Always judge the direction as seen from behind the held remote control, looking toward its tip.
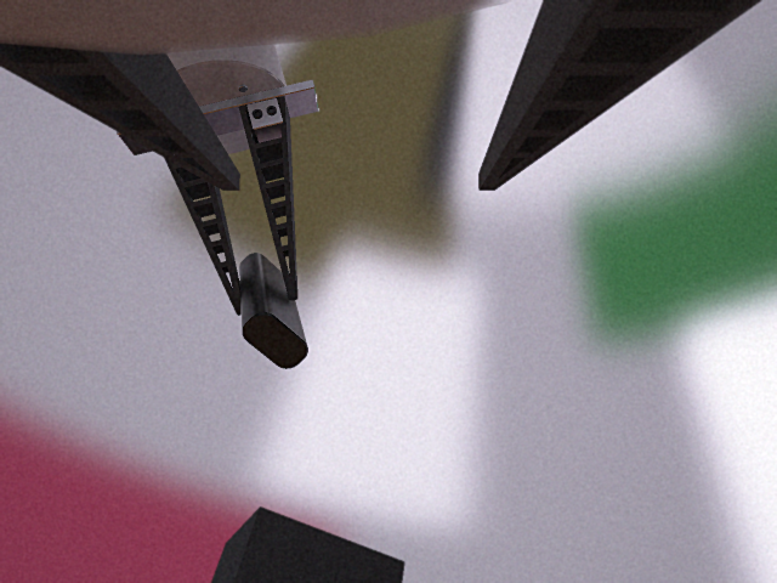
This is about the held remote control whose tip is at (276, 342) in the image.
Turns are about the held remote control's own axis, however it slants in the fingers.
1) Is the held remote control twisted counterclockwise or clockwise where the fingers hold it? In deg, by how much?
28° clockwise
